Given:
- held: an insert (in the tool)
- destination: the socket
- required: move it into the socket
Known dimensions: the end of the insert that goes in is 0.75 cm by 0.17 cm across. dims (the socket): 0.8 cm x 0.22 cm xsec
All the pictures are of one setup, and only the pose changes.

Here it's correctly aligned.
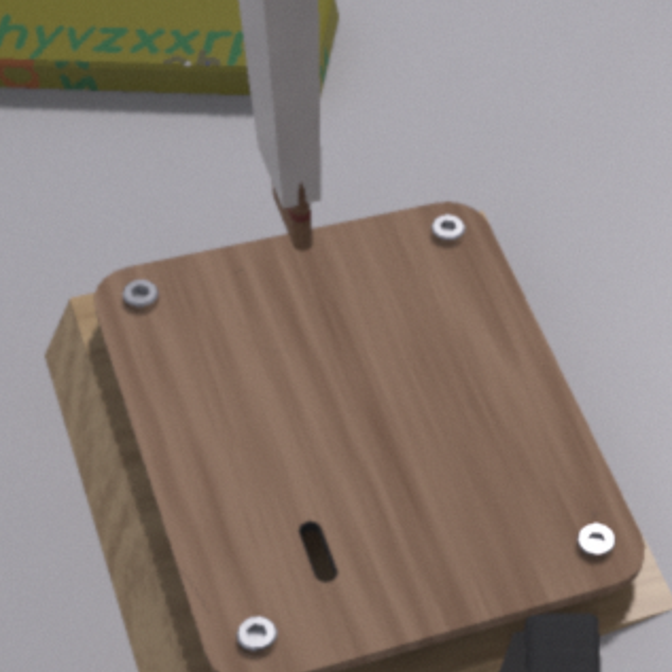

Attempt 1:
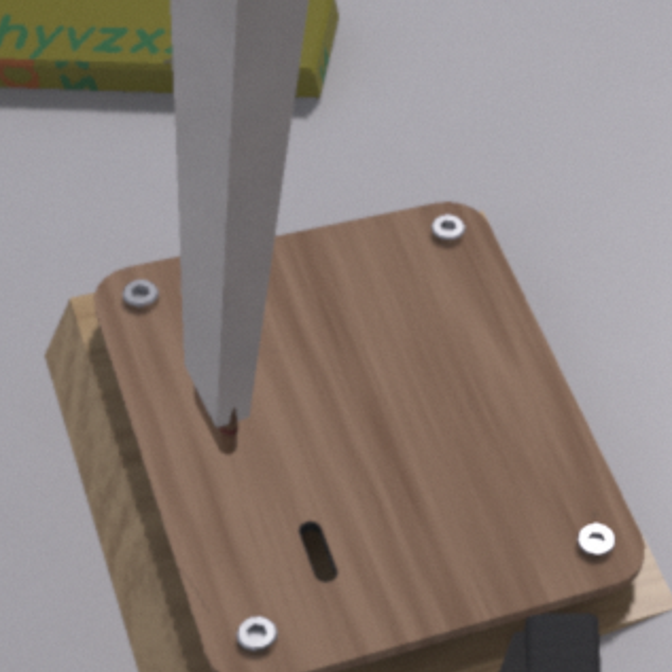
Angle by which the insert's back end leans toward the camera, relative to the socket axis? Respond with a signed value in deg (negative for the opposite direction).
+4.9
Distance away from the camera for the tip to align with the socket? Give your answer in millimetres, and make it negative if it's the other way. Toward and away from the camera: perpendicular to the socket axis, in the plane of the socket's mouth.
+2.6
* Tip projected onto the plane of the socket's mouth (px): (238, 579)

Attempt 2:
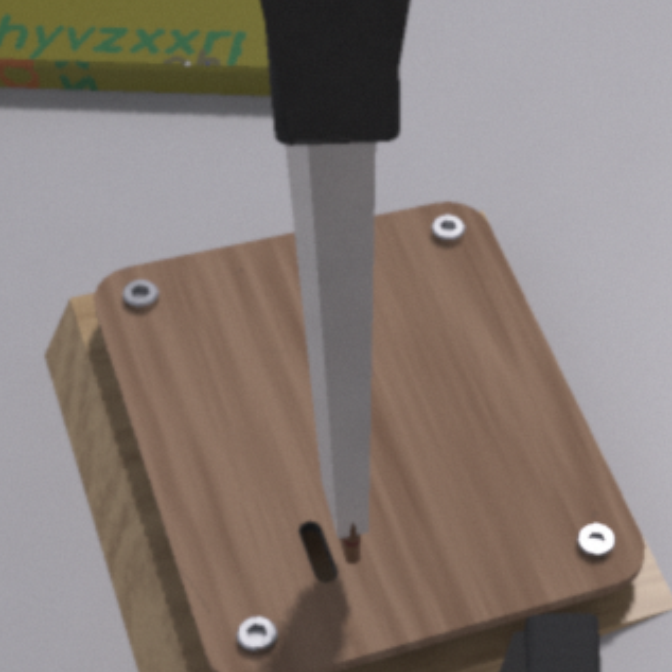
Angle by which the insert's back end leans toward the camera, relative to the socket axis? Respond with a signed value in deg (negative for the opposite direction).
0.0
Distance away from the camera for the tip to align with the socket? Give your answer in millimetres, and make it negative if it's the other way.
+1.9
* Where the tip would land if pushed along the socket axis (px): (347, 564)

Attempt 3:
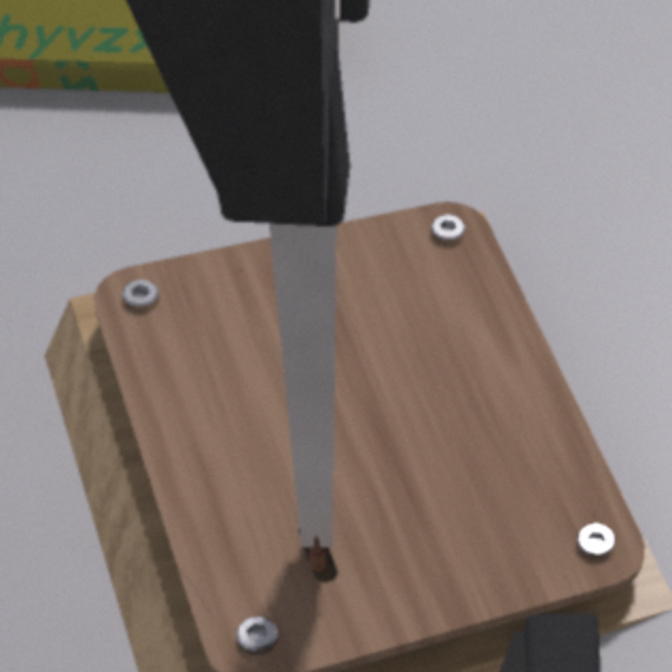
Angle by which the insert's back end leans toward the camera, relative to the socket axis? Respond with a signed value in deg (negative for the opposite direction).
+4.3
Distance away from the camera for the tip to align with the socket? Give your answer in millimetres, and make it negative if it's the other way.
0.0
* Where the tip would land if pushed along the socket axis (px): (318, 551)

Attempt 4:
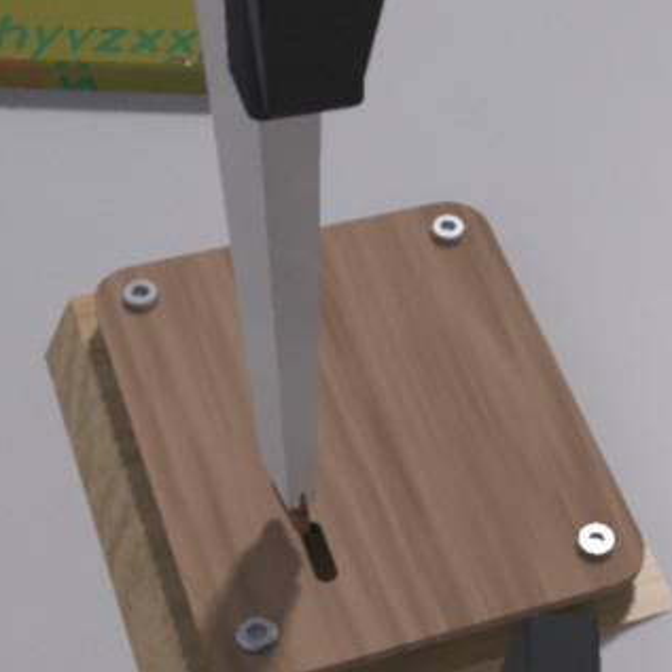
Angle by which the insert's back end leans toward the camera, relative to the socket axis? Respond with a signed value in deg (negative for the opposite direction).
+0.6
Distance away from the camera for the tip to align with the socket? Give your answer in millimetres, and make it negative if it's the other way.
-3.5
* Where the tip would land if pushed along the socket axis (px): (292, 527)
